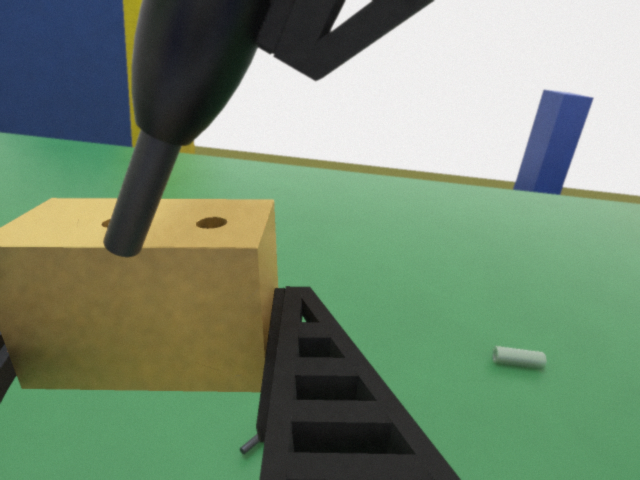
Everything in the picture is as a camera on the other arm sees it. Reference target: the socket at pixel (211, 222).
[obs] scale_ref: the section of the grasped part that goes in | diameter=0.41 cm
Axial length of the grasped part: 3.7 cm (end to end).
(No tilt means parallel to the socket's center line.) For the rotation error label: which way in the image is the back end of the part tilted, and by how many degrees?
Right, 25°

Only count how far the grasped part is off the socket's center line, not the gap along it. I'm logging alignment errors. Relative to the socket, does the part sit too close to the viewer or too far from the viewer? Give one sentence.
It sits too close to the viewer.

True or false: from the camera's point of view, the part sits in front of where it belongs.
True

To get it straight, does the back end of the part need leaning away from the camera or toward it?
Away from the camera

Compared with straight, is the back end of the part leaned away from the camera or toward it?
Toward the camera

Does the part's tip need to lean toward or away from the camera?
It needs to lean toward the camera.

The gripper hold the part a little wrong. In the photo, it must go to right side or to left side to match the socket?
Right side

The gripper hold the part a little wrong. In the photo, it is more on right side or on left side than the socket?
Left side
